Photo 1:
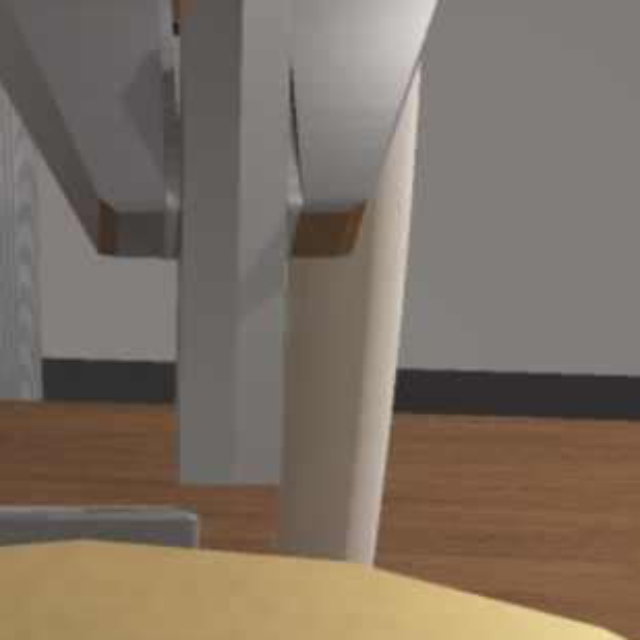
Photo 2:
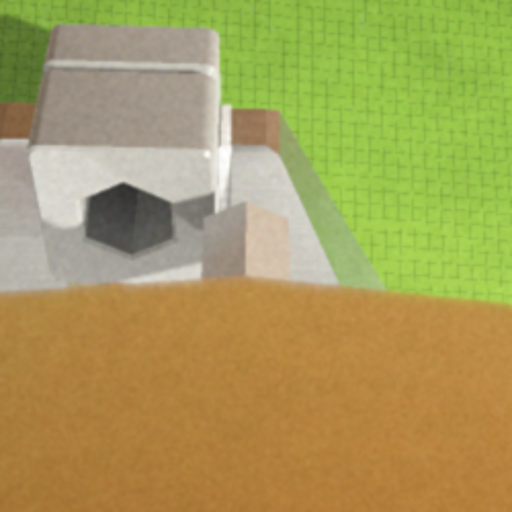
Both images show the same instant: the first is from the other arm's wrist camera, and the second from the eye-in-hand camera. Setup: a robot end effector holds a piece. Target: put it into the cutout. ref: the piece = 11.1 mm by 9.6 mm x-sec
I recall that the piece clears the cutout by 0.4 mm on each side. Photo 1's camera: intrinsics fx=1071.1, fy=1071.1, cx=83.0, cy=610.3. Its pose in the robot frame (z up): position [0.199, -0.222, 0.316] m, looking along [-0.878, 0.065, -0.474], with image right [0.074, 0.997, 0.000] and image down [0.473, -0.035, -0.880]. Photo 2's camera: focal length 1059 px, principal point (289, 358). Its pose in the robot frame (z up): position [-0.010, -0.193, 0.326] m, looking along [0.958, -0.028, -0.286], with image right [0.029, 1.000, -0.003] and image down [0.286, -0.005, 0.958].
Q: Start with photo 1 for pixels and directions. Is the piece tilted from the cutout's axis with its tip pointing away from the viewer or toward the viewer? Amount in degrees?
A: 0 degrees
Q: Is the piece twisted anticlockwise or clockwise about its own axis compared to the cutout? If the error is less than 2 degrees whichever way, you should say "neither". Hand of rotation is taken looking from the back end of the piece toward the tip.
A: neither
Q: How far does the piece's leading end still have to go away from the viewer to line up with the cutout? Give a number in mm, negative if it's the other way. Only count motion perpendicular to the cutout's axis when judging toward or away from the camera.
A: -1.7
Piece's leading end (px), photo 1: (226, 484)
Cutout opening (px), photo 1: (83, 510)
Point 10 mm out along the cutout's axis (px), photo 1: (83, 405)
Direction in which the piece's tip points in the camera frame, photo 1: [0.00, 0.99, 0.13]
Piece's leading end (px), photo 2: (246, 235)
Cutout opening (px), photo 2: (127, 222)
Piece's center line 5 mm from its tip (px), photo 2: (245, 267)
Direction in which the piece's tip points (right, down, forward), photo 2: [-0.01, -0.79, 0.61]
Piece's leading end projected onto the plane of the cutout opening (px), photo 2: (246, 219)
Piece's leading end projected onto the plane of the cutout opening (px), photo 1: (225, 510)
